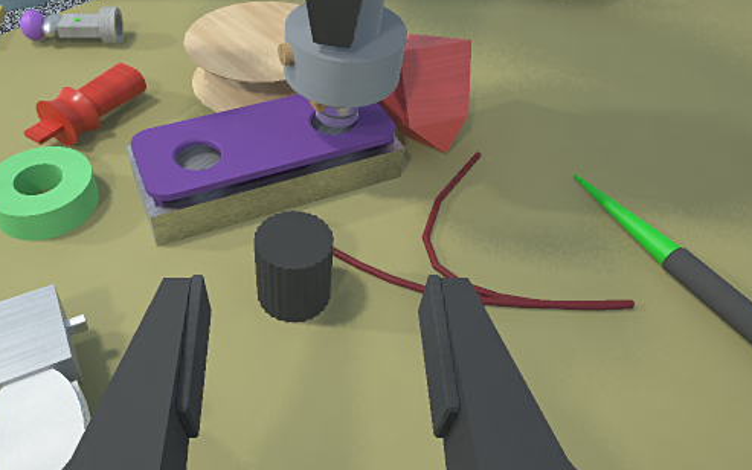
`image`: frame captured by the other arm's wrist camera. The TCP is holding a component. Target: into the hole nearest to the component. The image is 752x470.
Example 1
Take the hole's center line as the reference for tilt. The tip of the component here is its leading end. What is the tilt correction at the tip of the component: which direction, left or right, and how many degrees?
Right, 2.3°
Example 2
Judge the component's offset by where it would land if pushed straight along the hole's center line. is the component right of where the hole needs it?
yes
